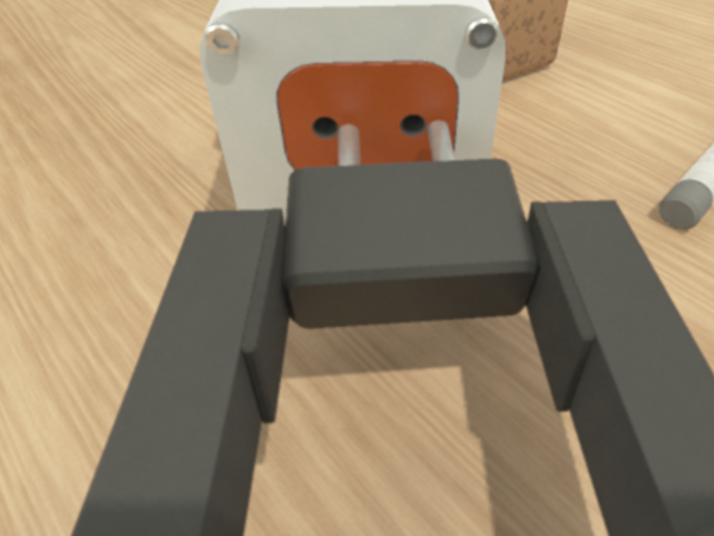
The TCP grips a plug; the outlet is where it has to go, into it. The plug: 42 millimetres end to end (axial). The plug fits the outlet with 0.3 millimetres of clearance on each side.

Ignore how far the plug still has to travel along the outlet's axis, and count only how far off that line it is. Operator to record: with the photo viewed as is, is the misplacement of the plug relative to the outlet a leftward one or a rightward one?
Rightward

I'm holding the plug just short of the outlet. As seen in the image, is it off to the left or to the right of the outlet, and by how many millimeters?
To the right, 5.1 mm

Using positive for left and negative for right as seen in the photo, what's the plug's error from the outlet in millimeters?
-5.1 mm

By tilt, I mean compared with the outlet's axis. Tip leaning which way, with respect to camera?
Toward the camera.

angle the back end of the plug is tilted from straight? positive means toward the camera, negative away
-8°

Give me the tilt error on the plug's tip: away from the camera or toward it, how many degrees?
Toward the camera, 8°
